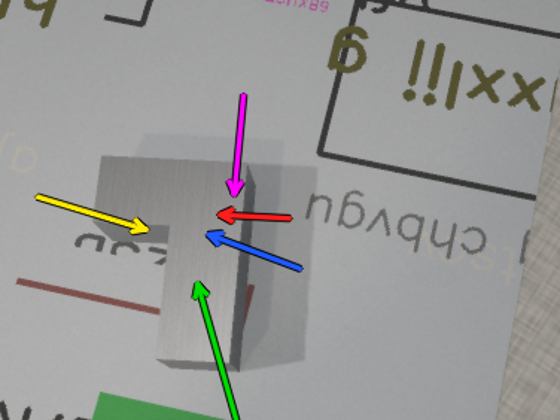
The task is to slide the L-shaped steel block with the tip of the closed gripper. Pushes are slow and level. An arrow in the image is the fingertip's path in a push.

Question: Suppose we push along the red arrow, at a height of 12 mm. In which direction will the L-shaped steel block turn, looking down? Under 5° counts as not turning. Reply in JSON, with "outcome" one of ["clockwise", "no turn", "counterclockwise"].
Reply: {"outcome": "counterclockwise"}
